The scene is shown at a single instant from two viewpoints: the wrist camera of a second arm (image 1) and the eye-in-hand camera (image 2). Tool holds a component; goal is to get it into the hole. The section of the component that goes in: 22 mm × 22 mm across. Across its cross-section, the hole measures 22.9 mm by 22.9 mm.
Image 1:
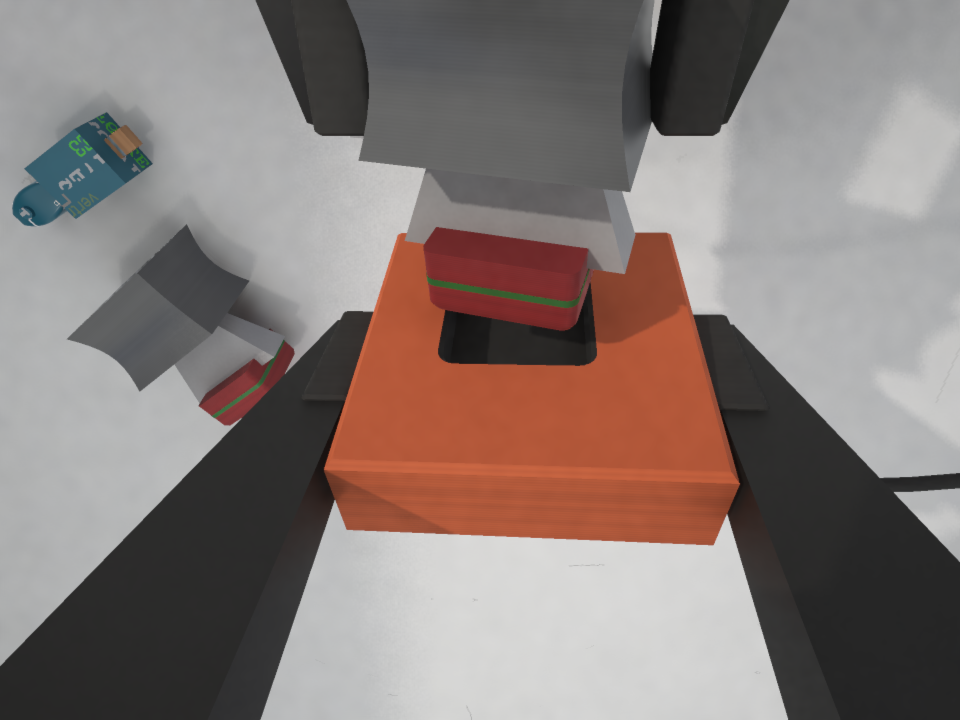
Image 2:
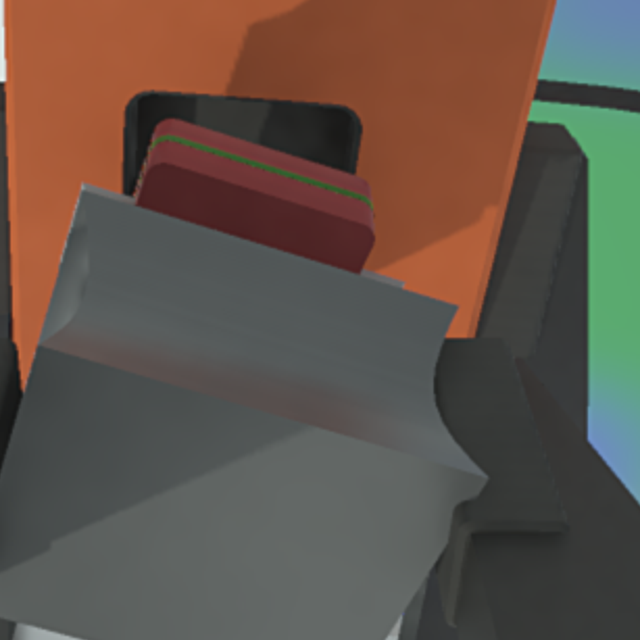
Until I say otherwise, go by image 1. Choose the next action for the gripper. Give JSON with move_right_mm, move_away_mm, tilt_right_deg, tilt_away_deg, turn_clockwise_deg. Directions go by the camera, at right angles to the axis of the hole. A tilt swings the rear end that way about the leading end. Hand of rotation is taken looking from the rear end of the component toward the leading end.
{"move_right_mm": -0.1, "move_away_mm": -0.1, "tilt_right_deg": 0, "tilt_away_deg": 0, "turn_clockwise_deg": -14}
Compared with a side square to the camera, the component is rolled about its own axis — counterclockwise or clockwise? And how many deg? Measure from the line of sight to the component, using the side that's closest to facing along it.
clockwise, 16°
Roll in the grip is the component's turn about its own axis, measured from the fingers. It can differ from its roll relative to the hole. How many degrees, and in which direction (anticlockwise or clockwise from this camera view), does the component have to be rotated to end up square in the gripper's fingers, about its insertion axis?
18°, anticlockwise
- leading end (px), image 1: [519, 277]
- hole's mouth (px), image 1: [518, 312]
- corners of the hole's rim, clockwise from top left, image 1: [456, 271], [585, 271], [593, 362], [440, 360]
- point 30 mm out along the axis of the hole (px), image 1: [517, 133]
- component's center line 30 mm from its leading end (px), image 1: [518, 76]
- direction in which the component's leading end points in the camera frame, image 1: [0.05, 0.72, 0.70]
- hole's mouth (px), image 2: [234, 205]
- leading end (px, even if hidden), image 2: [232, 237]
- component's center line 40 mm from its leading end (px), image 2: [209, 497]
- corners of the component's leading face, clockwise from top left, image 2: [164, 116], [369, 180], [293, 346], [108, 290]
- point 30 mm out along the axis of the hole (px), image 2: [218, 368]
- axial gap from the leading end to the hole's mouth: 7 mm
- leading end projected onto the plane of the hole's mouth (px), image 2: [236, 204]
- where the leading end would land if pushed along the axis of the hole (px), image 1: [519, 312]
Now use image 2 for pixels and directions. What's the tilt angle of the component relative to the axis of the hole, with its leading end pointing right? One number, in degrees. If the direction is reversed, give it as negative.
0
